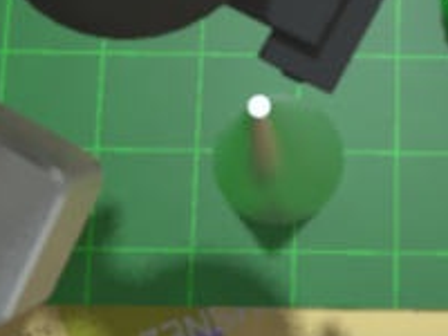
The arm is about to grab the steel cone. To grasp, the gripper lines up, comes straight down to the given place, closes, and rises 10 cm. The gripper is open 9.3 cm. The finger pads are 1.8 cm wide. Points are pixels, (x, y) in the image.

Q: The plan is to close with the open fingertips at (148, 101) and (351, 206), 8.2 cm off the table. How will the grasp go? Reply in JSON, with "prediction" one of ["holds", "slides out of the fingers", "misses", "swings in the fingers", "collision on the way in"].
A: {"prediction": "slides out of the fingers"}
